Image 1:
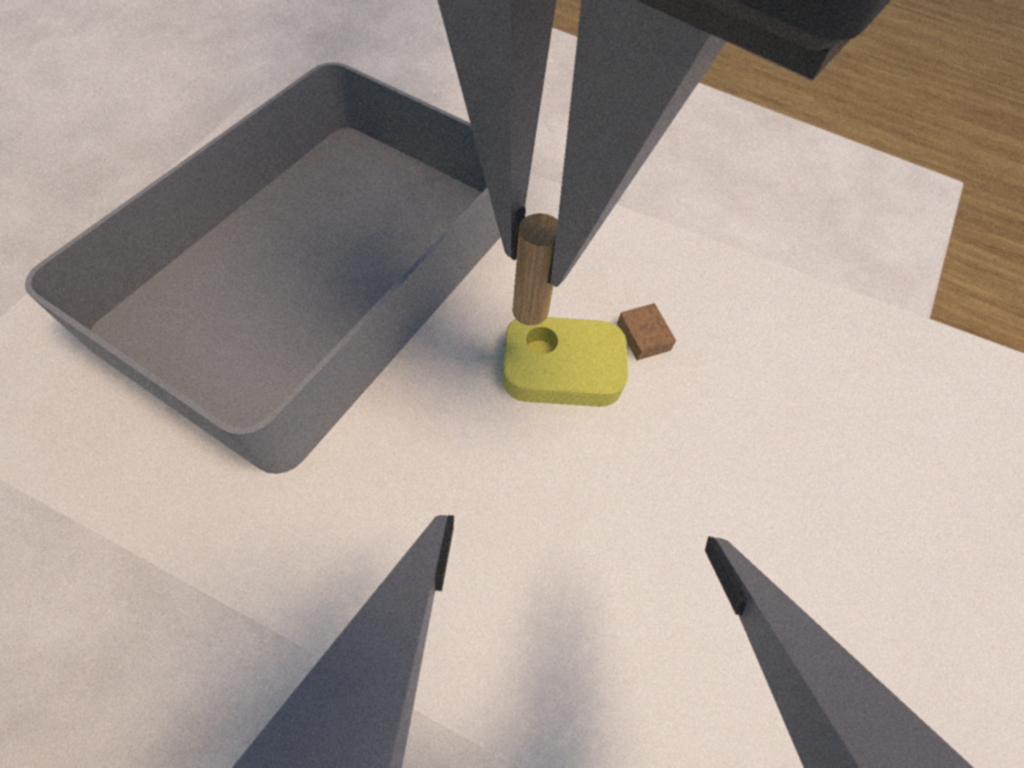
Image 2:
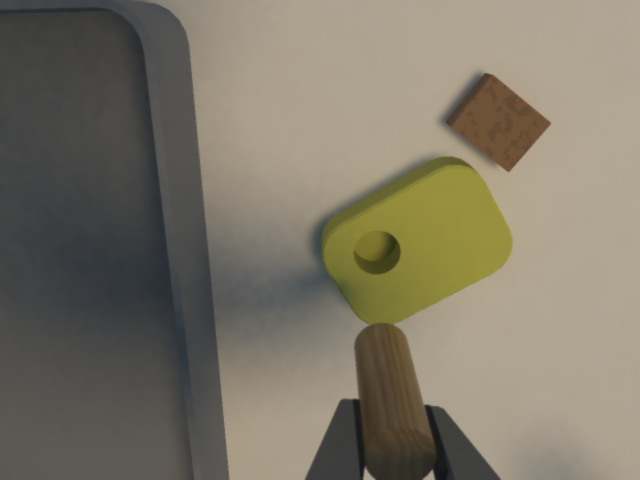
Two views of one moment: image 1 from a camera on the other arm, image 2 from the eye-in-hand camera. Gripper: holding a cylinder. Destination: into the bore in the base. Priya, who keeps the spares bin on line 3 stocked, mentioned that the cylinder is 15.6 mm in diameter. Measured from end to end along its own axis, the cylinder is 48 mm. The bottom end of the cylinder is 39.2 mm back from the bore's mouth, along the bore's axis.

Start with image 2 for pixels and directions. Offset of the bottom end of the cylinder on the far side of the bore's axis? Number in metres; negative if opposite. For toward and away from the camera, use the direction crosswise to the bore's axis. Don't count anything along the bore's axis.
+0.0136

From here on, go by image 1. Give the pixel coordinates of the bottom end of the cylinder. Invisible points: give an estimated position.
x=530, y=310

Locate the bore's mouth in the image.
x=542, y=340

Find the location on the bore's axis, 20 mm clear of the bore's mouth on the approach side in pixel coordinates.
x=546, y=316

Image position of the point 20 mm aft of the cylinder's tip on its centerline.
x=534, y=280

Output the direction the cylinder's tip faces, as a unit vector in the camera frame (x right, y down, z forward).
[-0.05, 0.48, 0.87]

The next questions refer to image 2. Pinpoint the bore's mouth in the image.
x=377, y=252

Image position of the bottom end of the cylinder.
x=381, y=346

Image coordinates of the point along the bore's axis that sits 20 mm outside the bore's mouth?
x=382, y=275

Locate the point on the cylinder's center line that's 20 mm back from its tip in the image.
x=387, y=385

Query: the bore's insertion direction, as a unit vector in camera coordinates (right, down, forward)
[0.01, -0.35, 0.94]

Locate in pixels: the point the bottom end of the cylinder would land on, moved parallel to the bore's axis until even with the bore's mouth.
x=371, y=291

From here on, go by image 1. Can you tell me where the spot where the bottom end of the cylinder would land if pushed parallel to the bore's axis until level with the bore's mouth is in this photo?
x=524, y=358
